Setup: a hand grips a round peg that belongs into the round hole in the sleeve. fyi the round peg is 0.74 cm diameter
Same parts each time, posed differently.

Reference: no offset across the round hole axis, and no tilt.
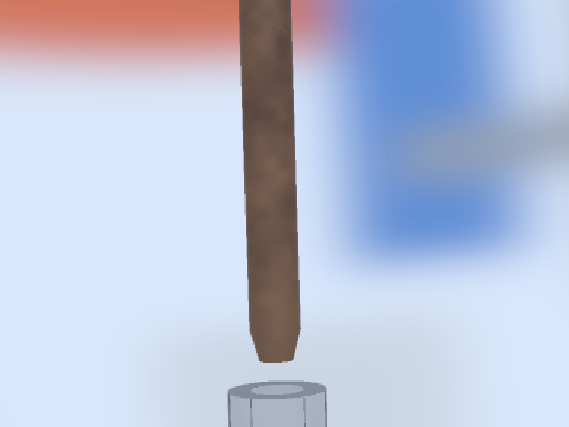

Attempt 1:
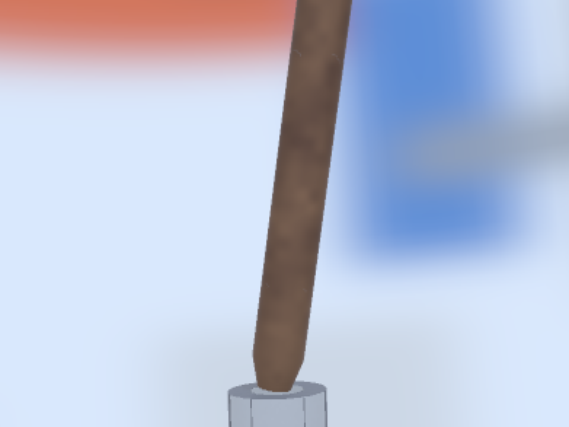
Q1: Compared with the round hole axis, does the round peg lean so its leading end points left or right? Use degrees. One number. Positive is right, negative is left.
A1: -9

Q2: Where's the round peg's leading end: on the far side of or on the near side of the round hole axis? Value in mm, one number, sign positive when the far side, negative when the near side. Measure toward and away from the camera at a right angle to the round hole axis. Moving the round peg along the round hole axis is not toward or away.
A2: -1.2

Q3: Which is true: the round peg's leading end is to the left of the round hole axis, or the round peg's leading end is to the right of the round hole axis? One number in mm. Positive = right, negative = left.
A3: -0.4
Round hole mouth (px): (277, 389)
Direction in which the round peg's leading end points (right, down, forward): [-0.13, 0.98, 0.14]
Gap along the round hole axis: 0.6 mm
